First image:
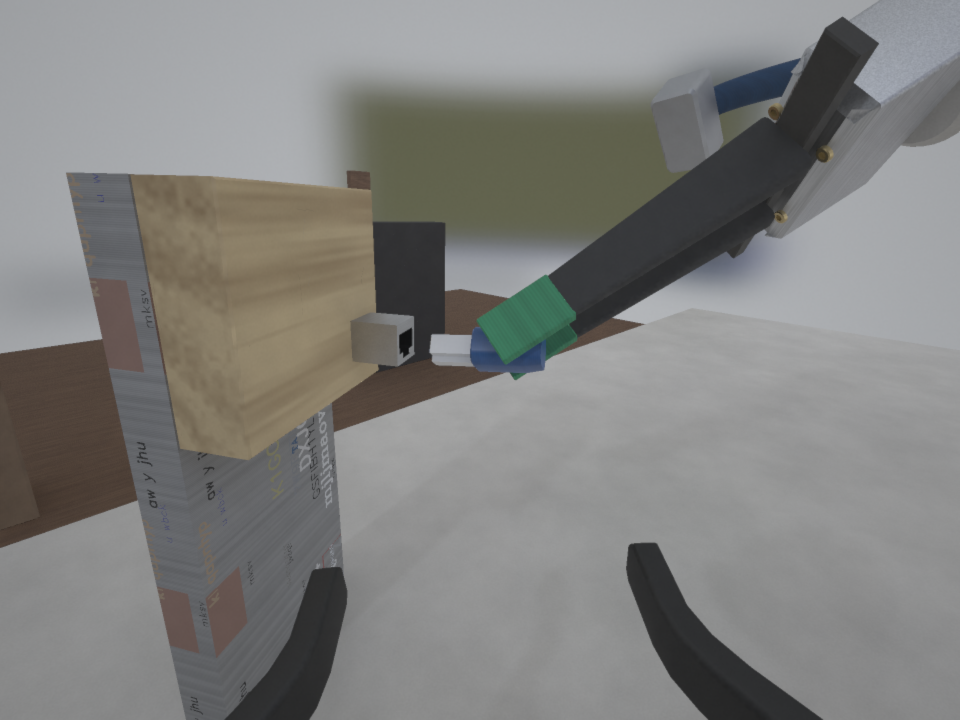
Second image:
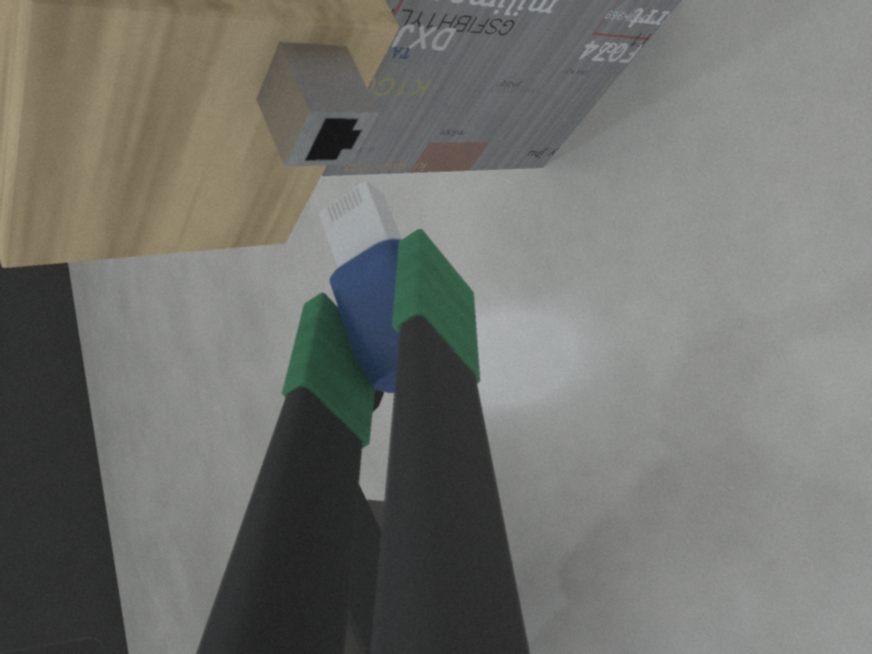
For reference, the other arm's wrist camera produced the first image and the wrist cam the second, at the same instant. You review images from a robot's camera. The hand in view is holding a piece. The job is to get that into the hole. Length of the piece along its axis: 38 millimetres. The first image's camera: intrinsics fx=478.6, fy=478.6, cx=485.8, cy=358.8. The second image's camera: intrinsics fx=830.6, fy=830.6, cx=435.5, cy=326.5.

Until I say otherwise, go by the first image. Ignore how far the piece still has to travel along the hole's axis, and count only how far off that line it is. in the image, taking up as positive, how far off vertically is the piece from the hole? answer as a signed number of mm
-1.7 mm
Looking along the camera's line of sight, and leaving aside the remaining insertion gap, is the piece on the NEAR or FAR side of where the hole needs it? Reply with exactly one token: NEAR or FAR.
NEAR
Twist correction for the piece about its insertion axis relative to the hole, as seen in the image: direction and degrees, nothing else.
counterclockwise 32°
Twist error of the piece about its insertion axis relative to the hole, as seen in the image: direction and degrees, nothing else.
clockwise 32°
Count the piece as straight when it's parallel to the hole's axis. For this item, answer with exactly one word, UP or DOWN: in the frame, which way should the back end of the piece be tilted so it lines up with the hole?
DOWN
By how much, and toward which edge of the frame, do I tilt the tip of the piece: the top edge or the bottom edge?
4° toward the top edge
